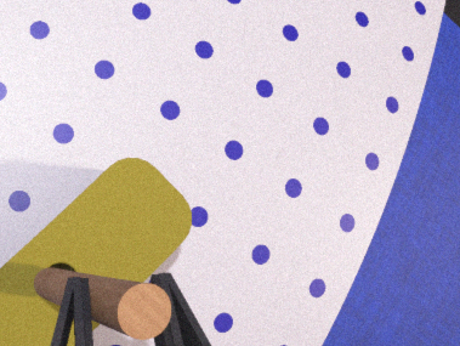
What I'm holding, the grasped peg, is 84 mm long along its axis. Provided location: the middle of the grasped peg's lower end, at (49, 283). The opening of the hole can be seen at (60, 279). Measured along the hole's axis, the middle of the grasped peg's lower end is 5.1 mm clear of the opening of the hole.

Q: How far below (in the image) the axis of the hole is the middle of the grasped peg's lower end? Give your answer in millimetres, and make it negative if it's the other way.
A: 1.0
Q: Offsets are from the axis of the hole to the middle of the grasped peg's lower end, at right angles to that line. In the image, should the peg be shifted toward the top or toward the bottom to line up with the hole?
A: Toward the top
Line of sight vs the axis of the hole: 5.2°
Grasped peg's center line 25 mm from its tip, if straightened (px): (52, 290)
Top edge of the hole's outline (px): (60, 262)
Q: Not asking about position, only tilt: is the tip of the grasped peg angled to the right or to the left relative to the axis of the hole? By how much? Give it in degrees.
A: 10.8° left
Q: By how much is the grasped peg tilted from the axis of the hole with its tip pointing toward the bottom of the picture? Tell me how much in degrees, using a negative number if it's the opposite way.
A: 0.7
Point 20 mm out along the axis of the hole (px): (63, 284)
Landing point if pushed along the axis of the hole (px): (49, 282)
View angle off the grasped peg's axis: 13.2°
